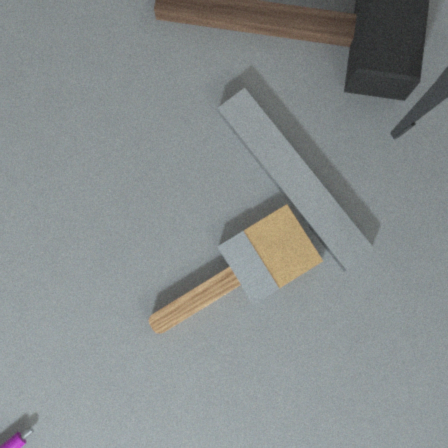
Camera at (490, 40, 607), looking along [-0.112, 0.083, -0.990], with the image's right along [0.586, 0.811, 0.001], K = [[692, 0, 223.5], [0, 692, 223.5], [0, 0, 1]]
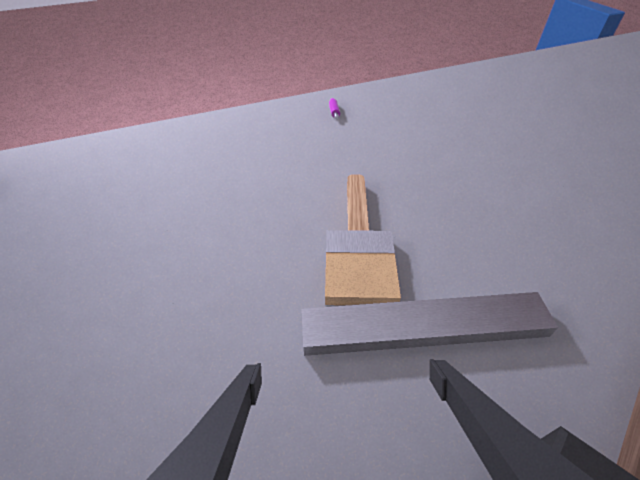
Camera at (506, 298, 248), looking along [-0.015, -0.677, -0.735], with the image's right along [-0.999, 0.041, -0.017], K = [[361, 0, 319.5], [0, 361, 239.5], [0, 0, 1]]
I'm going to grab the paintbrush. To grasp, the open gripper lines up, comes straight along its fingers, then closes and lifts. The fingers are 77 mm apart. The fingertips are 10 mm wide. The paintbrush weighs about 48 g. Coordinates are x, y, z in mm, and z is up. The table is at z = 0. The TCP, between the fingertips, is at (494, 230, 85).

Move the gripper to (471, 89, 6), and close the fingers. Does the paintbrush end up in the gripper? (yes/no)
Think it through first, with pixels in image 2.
Open fingertips: (310, 252) and (396, 249)
Their height above the table: 6 mm
Way in: clear.
The fingers overlap it by 15 mm from their tips.
Width at the pads: 59 mm
Once gripped, the pads press on it about 5° from head-on.
Weight: about 48 g
Center of mass: (359, 243)
The pads can hold that.
Answer: yes

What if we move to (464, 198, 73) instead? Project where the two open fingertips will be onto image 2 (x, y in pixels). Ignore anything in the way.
(323, 323) and (464, 319)

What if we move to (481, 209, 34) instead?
(296, 372) and (424, 369)

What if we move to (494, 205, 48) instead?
(273, 356) and (405, 353)

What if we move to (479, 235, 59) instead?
(298, 403) and (451, 400)

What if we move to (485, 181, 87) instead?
(283, 284) and (423, 281)

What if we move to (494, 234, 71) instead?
(265, 394) and (425, 390)

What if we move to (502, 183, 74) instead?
(255, 300) and (390, 297)

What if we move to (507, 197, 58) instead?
(249, 337) and (382, 334)
